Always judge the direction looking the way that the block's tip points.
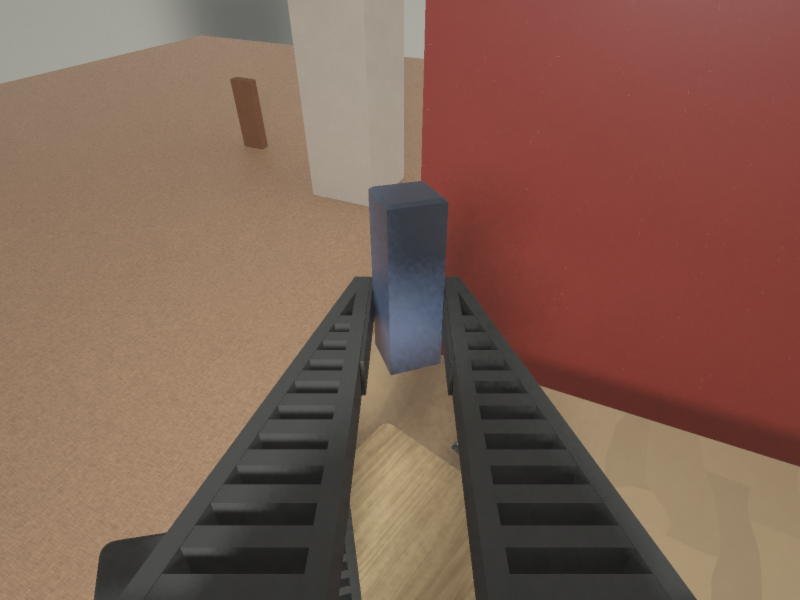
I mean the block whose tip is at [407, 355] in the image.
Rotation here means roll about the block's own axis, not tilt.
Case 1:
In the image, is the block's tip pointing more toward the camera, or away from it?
Away

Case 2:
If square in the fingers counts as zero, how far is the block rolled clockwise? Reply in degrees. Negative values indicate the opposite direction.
-20

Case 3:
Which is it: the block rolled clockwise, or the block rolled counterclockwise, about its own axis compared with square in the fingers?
Counterclockwise
